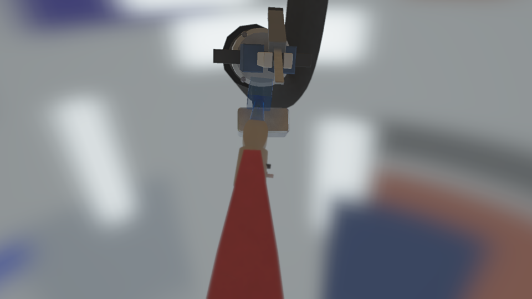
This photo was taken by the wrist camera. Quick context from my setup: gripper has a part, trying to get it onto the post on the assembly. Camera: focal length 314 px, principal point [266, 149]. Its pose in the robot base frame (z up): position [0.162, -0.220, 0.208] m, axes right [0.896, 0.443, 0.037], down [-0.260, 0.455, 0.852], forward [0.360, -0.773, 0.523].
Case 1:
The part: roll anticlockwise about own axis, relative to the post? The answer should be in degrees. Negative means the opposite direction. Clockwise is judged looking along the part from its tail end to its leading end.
-2

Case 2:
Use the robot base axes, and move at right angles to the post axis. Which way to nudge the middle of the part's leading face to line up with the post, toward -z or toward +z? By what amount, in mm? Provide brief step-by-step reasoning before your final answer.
Move to the right ≈ 10.6 mm, along [0.89, 0.45, 0.01]
Move away from the viewer ≈ 0.4 mm, along [0.08, -0.19, 0.98]
z: 10.6 × 0.01 + 0.4 × 0.98 = 0.5 mm
Answer: 0.5 mm +z

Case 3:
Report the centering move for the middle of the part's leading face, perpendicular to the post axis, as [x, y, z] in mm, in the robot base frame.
[9.5, 4.7, 0.5]

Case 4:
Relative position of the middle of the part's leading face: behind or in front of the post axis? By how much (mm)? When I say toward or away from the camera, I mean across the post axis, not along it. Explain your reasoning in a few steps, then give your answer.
Leading end at [261, 84], post at [279, 83]
Gap along the axis ≈ 1.7 mm
Pushed straight on, it lands at [261, 83]
Its miss has a component of 0.5 px toward the viewer
Scale that way ≈ 1.5 px/mm
Offset = 0.5 / 1.5 = 0.3 mm
Answer: 0.3 mm in front

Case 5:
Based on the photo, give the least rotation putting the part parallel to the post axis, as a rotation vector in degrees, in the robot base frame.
[1, 1, -3]

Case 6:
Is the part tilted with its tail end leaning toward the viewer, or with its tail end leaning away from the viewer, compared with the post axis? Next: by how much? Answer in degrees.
2 deg toward

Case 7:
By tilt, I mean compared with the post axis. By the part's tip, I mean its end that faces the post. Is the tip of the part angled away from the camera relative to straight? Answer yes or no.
yes

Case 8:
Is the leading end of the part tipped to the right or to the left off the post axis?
right

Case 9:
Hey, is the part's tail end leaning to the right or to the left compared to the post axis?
left

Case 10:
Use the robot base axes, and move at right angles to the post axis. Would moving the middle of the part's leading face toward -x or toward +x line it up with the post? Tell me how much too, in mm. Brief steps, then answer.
Move to the right ≈ 10.6 mm, along [0.89, 0.45, 0.01]
Move away from the viewer ≈ 0.4 mm, along [0.08, -0.19, 0.98]
x: 10.6 × 0.89 + 0.4 × 0.08 = 9.5 mm
Answer: 9.5 mm +x

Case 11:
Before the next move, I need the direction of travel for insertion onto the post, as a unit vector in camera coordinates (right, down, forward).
[0.00, -0.69, 0.73]

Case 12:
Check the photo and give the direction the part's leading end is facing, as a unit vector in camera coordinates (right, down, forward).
[0.05, -0.66, 0.75]

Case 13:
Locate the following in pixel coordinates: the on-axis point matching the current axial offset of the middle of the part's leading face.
[279, 84]
